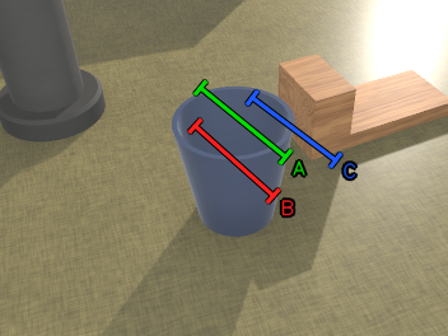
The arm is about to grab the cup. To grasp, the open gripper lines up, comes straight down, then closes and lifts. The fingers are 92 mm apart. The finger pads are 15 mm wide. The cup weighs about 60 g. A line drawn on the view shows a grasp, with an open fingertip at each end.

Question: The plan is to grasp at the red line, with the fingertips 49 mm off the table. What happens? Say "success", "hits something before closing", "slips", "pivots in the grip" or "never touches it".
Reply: success
